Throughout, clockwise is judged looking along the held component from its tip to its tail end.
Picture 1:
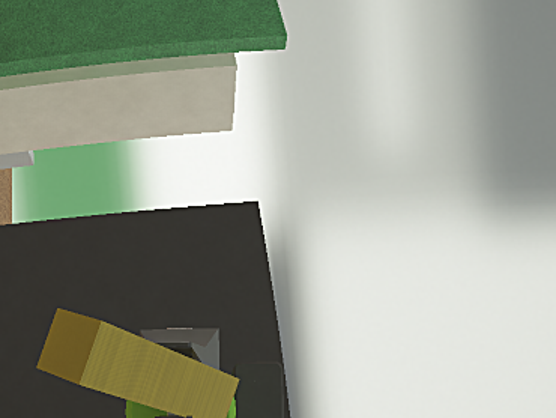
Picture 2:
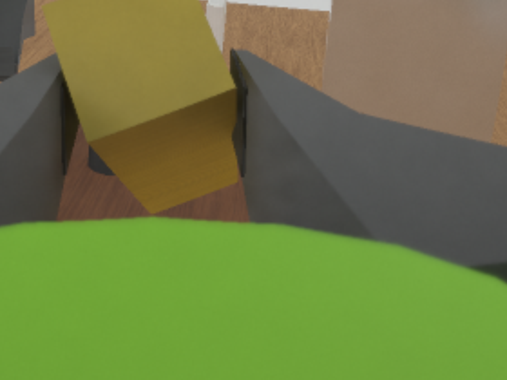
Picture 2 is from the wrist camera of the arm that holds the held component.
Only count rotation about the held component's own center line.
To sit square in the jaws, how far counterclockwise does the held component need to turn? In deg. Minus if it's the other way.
20.3

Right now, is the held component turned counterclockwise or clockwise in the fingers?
clockwise
